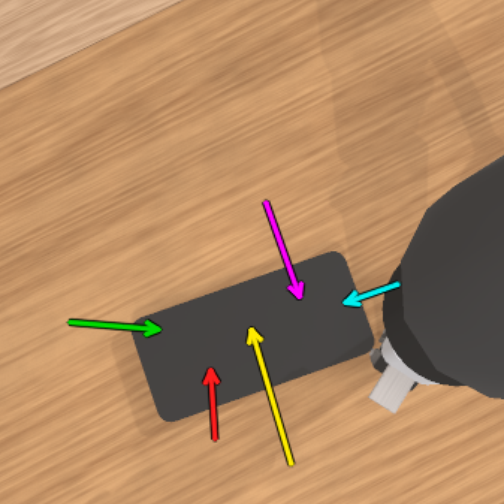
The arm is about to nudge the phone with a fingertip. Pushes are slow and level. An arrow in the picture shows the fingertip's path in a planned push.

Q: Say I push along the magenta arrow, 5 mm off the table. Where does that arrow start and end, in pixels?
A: From (265, 202) to (299, 296)

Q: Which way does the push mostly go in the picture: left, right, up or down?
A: down

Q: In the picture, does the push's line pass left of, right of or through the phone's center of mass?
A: Right of it

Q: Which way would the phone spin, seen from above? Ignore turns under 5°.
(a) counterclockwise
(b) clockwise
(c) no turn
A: b
